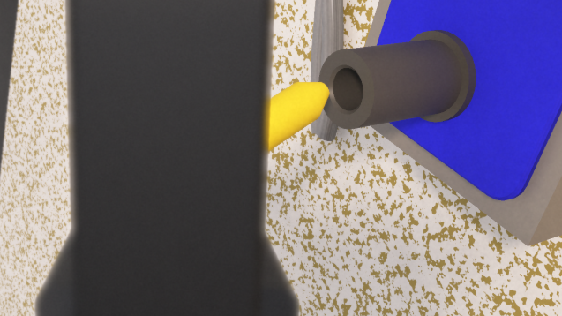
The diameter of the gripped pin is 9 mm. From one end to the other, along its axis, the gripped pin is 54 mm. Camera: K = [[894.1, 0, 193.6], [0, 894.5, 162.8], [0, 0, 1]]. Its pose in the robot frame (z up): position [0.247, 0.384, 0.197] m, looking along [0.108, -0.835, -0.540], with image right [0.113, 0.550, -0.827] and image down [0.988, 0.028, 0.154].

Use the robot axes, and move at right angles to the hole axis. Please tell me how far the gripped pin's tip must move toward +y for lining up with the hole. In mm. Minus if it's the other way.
-1
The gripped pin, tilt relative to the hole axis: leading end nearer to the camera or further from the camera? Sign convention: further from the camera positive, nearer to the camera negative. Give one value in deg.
-4
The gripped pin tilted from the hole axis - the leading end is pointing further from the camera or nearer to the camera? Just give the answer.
Nearer
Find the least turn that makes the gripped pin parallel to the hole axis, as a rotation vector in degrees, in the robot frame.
[-3, -20, 0]
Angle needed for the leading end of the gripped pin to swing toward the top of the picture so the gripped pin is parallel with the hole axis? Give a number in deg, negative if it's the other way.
-20
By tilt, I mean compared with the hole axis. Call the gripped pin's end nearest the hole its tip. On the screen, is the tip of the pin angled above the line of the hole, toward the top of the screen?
Yes
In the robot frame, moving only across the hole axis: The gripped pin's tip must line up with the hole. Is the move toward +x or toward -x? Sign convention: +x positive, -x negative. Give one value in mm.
1
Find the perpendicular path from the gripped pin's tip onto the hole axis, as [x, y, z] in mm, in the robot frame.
[0.7, -0.6, 0.0]
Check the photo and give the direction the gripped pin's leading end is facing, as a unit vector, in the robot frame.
[-0.35, 0.04, -0.94]
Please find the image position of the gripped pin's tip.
[323, 89]
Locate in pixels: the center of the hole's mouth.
[345, 89]
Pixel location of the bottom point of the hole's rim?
[348, 111]
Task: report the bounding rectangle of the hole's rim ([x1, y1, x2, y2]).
[330, 68, 360, 111]
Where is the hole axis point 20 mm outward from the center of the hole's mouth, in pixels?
[274, 100]
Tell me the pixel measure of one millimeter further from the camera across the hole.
3.2
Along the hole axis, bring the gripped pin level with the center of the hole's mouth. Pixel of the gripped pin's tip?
[346, 86]
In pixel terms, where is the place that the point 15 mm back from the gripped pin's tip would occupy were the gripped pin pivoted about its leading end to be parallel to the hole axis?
[268, 97]
